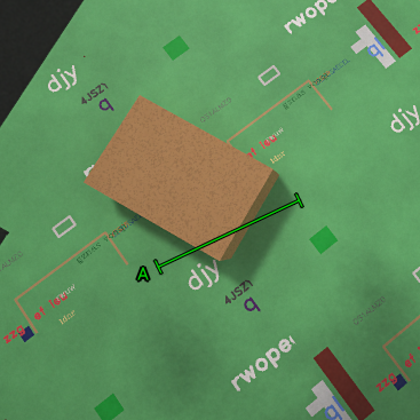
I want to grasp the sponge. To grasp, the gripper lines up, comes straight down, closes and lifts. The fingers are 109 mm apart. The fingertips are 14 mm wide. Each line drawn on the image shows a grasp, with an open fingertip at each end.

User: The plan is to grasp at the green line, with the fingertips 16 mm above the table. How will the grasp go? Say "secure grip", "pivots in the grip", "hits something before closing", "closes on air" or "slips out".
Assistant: slips out
